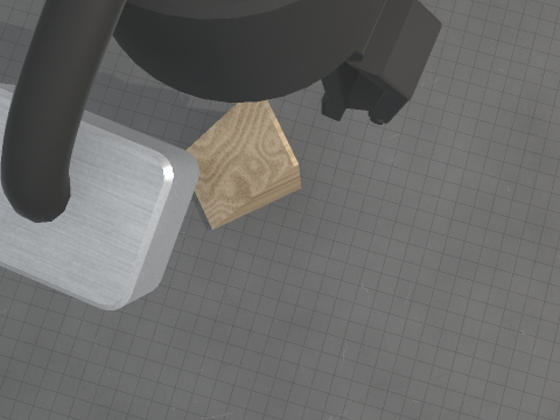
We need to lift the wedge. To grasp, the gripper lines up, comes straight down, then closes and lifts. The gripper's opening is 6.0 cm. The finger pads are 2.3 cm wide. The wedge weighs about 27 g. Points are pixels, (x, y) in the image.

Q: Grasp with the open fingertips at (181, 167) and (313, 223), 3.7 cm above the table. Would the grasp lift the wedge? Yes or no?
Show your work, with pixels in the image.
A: Way in: clear.
The fingers overlap it by 0.5 cm from their tips.
They meet a corner or a slope.
That's too steep for friction to hold.
Answer: No
